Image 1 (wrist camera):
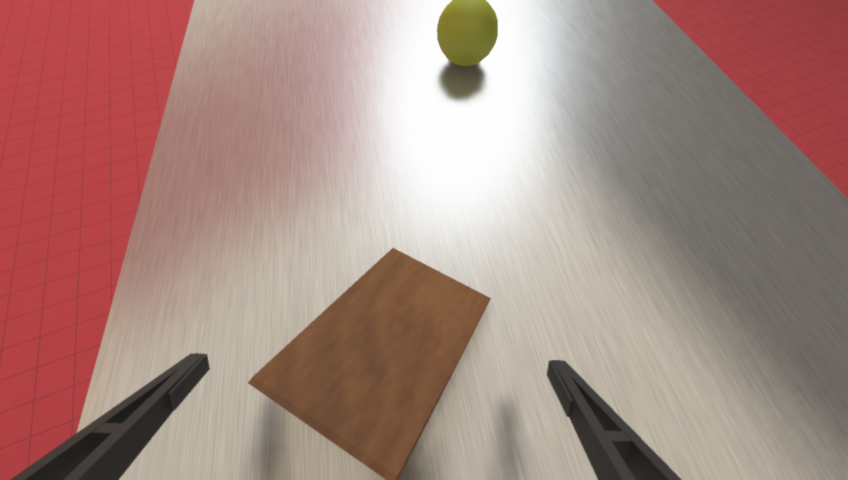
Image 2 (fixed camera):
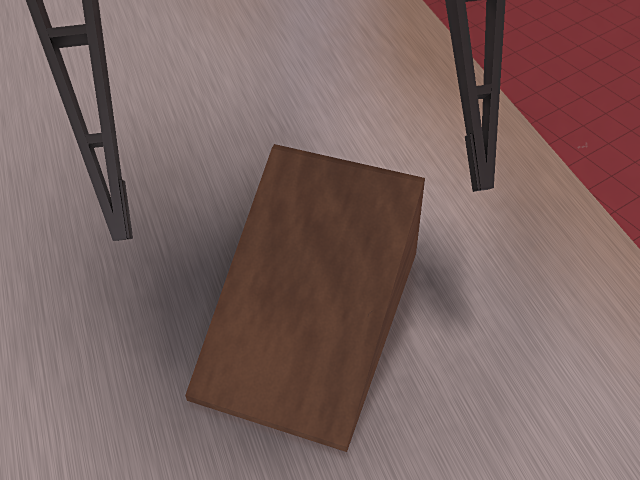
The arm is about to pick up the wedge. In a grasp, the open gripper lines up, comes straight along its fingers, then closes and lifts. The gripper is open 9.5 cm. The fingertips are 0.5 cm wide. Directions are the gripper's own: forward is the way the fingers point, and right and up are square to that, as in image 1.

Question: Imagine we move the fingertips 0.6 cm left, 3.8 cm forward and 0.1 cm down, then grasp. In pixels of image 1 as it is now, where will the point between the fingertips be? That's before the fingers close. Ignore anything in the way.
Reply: (373, 302)

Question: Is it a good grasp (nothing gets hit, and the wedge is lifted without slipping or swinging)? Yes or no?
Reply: Yes
